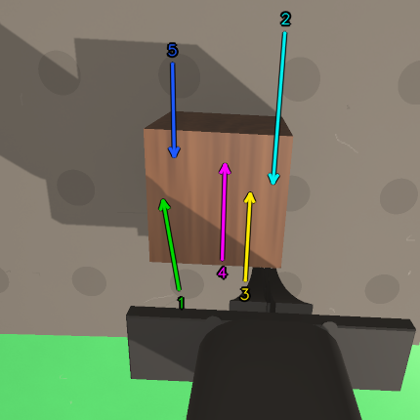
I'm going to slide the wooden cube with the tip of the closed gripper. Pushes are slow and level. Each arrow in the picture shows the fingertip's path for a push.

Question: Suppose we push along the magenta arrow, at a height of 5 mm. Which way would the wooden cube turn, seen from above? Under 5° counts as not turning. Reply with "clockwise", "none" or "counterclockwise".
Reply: none

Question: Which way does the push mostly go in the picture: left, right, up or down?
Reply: up

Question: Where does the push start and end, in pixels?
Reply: From (222, 259) to (225, 164)
